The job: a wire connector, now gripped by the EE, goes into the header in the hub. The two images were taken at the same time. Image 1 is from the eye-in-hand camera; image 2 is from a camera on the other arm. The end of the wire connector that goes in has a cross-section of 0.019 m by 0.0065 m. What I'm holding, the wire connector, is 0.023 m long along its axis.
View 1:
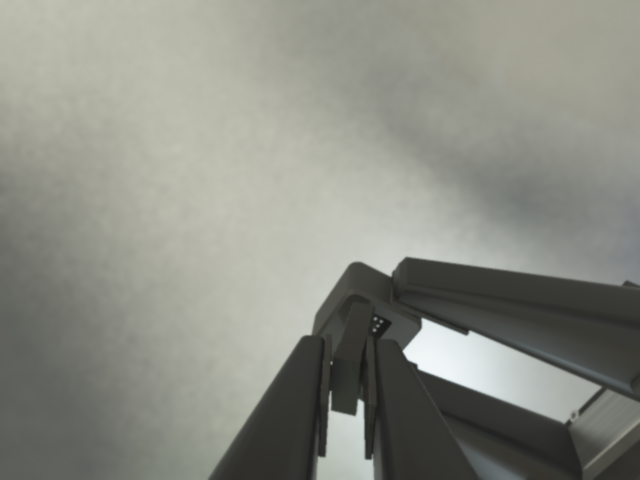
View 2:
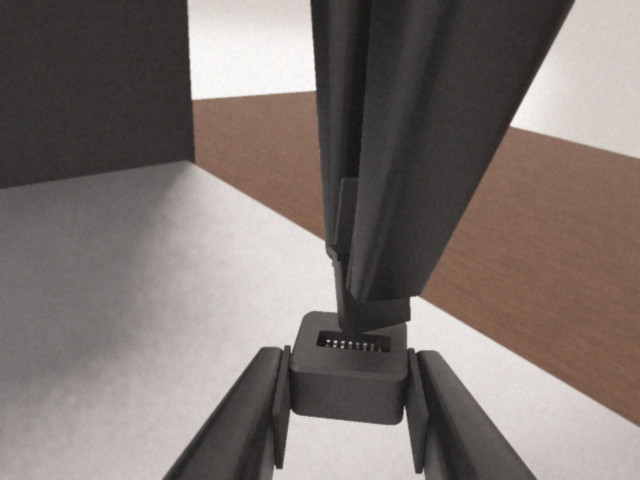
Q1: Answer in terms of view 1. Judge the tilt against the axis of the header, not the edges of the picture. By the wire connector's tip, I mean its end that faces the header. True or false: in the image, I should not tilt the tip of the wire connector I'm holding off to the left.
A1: False

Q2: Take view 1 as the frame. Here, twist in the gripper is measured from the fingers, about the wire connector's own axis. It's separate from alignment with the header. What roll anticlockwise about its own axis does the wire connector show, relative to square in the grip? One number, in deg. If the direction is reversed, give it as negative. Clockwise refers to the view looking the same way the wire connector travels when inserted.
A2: 0

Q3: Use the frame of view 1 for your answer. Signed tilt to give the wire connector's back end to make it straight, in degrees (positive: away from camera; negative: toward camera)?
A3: -2°

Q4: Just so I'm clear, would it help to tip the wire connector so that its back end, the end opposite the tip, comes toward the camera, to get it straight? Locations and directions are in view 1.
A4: Yes

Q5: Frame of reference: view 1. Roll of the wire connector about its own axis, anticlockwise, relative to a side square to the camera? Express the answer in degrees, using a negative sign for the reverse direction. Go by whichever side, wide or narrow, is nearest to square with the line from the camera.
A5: 9

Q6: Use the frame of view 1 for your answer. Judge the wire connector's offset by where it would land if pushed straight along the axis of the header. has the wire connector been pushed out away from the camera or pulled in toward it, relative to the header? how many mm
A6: pulled in toward the camera, 7 mm

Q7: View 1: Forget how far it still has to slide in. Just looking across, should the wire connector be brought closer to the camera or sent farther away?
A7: farther away

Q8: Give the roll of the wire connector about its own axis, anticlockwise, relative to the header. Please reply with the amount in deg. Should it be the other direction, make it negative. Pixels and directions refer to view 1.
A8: 26

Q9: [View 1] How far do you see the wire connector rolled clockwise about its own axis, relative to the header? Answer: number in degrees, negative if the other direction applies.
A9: -26
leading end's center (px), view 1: (362, 327)
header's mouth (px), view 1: (366, 338)
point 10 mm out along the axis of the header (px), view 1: (365, 361)
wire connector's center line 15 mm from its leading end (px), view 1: (351, 364)
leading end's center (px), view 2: (374, 323)
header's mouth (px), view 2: (353, 341)
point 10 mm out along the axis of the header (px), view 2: (354, 310)
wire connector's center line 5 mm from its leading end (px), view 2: (373, 307)
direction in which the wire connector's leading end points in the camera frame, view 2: [0.08, 0.94, 0.33]
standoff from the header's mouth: 3 mm
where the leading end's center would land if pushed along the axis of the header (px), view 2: (374, 332)
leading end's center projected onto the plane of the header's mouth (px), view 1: (362, 321)
